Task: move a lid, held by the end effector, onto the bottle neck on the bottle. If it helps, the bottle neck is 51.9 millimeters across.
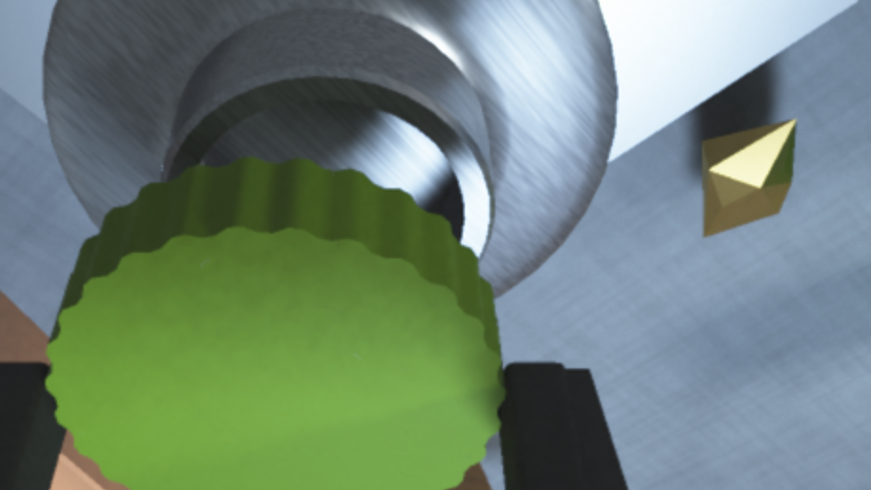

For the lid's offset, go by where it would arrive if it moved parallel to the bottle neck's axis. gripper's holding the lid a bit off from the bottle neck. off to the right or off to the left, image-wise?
to the left
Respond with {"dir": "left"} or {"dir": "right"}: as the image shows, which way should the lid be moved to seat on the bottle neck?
{"dir": "right"}
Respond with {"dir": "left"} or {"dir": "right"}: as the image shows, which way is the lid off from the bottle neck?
{"dir": "left"}
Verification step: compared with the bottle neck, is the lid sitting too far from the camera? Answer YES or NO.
NO
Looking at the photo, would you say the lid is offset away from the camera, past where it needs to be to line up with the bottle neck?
No
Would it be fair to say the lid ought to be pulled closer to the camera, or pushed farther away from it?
pushed
